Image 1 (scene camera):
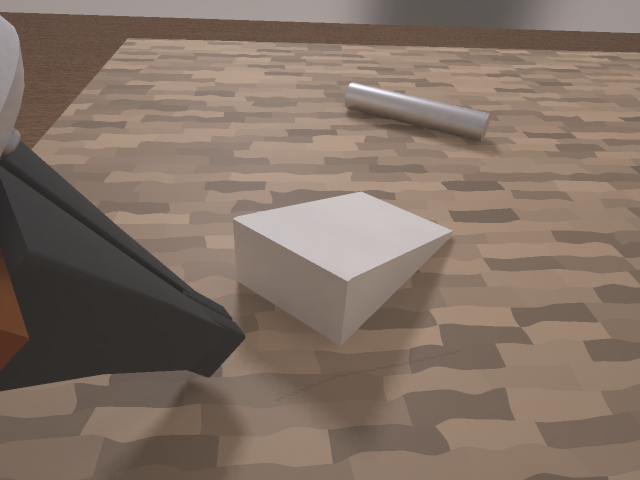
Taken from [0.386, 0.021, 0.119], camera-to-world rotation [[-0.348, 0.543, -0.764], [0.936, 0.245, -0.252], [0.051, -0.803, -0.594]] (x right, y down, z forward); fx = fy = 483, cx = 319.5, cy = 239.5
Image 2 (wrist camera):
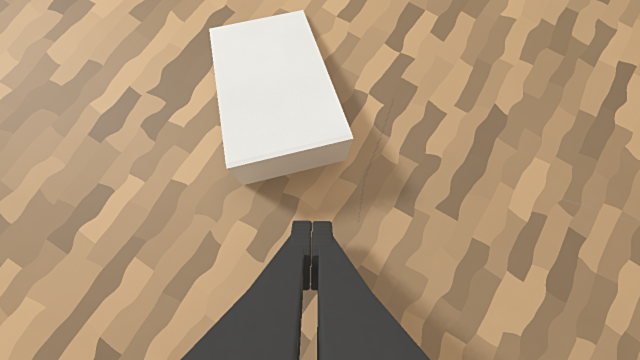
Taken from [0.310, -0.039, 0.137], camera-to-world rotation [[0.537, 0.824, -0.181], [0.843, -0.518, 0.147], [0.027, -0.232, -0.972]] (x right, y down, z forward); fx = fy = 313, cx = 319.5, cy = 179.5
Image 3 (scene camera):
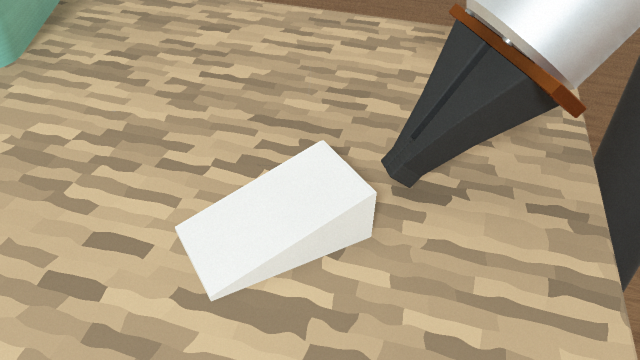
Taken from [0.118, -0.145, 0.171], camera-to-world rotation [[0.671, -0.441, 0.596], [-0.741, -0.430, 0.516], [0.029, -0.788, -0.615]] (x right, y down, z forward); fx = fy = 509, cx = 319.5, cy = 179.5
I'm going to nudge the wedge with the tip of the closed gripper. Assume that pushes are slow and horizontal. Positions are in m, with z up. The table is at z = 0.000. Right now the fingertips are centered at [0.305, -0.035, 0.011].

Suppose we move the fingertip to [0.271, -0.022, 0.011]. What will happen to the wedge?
It slides along with almost no turn.
